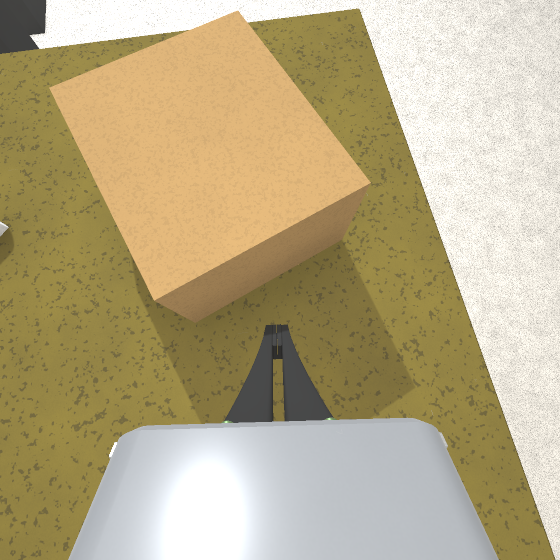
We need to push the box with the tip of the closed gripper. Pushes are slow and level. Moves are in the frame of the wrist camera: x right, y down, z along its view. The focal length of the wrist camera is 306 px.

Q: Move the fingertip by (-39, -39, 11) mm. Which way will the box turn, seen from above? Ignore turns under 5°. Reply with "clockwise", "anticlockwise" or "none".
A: clockwise

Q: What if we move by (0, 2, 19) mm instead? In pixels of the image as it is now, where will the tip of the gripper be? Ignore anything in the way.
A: (277, 329)

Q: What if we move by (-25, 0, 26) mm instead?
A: (238, 324)
